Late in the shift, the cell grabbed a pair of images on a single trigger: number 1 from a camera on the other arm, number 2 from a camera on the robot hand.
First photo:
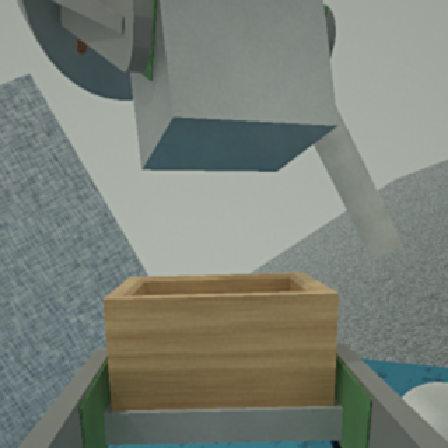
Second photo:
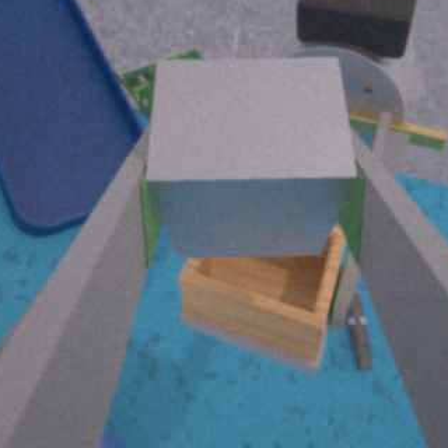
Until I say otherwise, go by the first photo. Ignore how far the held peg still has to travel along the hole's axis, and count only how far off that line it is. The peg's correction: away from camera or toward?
Toward the camera.
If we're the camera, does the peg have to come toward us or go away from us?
toward us
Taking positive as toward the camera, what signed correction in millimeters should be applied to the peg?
+6.8 mm
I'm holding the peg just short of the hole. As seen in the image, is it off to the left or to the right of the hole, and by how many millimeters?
To the right, 4.3 mm
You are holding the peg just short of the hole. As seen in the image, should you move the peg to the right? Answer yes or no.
No
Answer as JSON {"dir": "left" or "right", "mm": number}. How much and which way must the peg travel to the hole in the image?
{"dir": "left", "mm": 4.3}
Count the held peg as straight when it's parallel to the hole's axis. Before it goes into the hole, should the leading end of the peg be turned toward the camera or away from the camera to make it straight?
away
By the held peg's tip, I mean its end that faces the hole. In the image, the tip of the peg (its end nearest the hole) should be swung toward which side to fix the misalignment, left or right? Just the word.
left
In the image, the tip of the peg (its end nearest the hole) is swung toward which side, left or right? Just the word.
right
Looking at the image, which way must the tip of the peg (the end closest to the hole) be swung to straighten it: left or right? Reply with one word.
left
